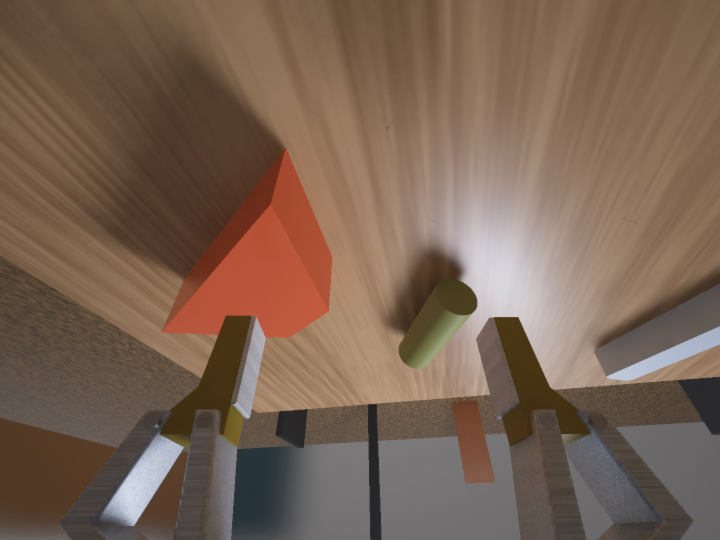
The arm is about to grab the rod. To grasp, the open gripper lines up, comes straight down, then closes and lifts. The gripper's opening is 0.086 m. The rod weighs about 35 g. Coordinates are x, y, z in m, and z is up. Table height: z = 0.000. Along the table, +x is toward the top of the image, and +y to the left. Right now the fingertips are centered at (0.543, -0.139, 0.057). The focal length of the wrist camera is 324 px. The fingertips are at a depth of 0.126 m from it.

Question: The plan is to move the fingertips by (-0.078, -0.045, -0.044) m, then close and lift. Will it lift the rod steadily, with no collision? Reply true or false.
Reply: true

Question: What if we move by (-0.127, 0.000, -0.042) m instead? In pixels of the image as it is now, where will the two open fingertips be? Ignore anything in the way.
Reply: (310, 360) and (421, 361)

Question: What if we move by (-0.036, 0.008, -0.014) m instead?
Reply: (267, 337) and (438, 338)

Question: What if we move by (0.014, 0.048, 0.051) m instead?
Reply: (23, 477) and (360, 476)

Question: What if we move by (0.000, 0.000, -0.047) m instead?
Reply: (280, 239) and (457, 241)
